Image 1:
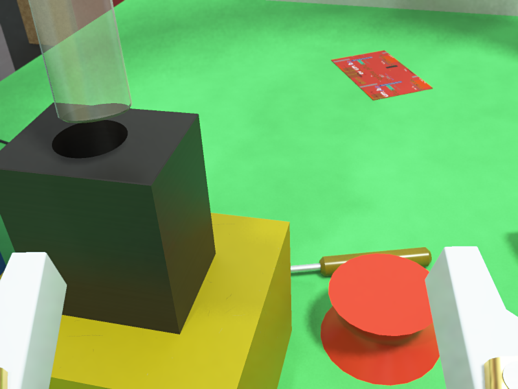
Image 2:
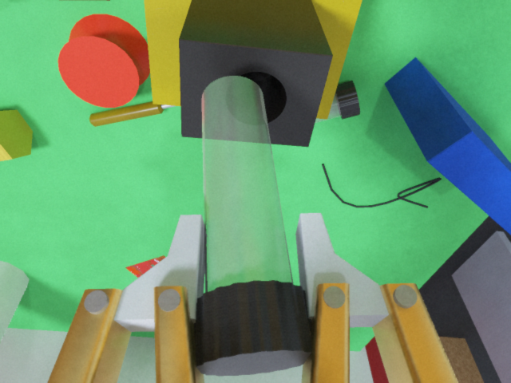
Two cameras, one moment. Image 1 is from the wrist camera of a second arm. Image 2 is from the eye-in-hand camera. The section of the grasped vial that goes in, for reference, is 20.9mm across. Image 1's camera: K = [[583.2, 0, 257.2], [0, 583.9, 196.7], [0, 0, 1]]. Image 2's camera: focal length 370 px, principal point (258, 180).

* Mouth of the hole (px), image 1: (90, 138)
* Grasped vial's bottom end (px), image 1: (96, 112)
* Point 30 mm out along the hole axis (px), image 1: (66, 46)
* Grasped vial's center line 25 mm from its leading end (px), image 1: (75, 22)
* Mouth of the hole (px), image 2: (256, 99)
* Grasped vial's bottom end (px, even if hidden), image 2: (232, 98)
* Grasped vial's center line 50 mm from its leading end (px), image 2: (244, 228)
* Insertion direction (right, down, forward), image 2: [-0.02, -0.68, 0.73]
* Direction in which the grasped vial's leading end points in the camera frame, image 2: [-0.10, -0.81, 0.58]
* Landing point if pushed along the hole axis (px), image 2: (233, 79)
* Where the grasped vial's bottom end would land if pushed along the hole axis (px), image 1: (106, 153)
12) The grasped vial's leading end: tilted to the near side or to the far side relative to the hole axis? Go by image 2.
Near side
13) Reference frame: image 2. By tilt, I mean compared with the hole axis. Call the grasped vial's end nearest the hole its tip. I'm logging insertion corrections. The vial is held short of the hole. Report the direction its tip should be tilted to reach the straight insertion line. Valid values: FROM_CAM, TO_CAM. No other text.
FROM_CAM
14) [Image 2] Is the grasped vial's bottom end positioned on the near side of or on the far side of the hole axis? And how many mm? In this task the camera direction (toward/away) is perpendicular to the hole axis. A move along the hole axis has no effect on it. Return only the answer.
Near side, 9 mm
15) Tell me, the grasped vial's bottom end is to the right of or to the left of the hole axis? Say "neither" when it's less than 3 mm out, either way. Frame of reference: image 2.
Left
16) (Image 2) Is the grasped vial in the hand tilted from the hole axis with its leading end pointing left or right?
Left
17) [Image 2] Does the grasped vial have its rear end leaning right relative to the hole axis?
Yes
